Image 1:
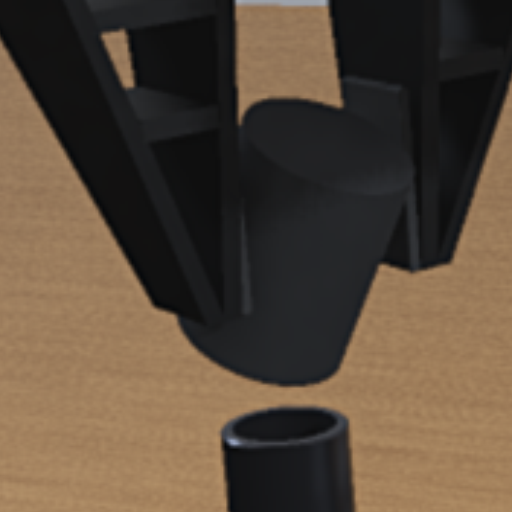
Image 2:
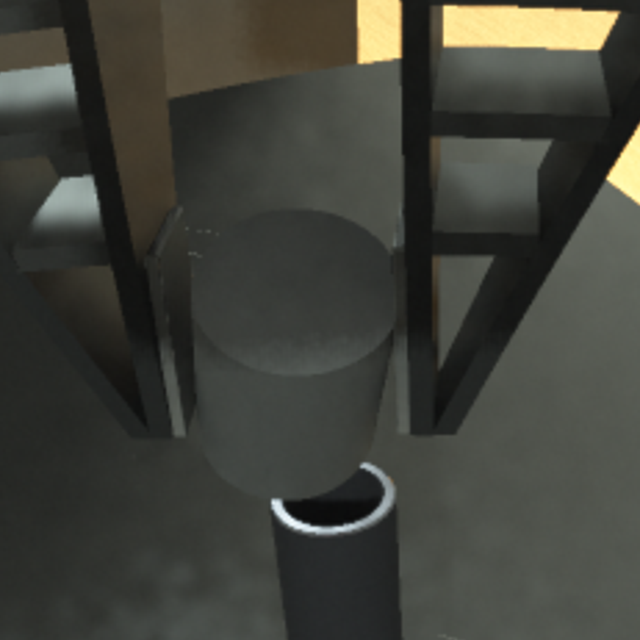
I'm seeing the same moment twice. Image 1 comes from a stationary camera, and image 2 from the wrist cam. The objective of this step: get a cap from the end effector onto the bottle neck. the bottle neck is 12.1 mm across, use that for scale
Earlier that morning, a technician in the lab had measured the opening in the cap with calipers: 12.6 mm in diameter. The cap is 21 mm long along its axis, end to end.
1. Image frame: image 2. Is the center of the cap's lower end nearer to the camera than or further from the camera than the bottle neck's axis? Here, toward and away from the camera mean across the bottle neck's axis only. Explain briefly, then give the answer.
Image 2: bottom at (286, 423), bottle neck at (332, 494)
Image 1: bottom at (259, 337), bottle neck at (284, 424)
Let g be the gap along the axis, d the offset away from image 2's camera, and s the offset to the right in image 2
s ≈ -3.6 mm
In image 2 it looks 6.7 mm out along the axis: 0.79 g + 0.61 d + 0.01 s = 6.7
In image 1 it looks -1.6 mm across the axis (right is positive): -0.68 d + 0.74 s = -1.6
Solving: g = 9.7 mm, d = -1.6 mm
So: Nearer
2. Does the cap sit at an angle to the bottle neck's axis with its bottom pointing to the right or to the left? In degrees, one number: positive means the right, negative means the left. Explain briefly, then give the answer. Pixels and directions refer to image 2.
Bottom at (286, 423)
20 mm back along its center line: (296, 293)
If it were straight, that would be at (268, 222)
The difference has a component of 24.1 px to the right
At about 13.05 px/mm, that's 24.1 / 13.05 = 1.8 mm
Its upper end leans asin(1.8 / 20) = 5° that way, so its bottom points to the left
So: -5
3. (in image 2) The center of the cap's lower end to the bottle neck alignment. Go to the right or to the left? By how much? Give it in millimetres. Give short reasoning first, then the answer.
Bottom at (286, 423), bottle neck at (332, 494)
Gap along the axis ≈ 9.7 mm
Pushed straight on, it lands at (295, 508)
Its miss has a component of 38.2 px to the left
Scale that way ≈ 10.61 px/mm
Offset = 38.2 / 10.61 = 3.6 mm
So: 3.6 mm right
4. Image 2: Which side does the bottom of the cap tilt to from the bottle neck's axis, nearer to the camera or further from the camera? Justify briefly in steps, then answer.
If it were straight, the cap would be seen about 56° from end-on
It's seen about 30° from end-on
Its upper end leans 56 - 30 = 26° nearer to the camera, so its bottom points further from the camera
So: Further
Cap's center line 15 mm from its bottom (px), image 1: (309, 199)
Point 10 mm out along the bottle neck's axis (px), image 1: (275, 322)
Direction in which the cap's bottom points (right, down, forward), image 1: [-0.34, 0.79, 0.51]
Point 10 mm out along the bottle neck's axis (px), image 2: (325, 407)
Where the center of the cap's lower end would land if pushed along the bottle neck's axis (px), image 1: (267, 438)
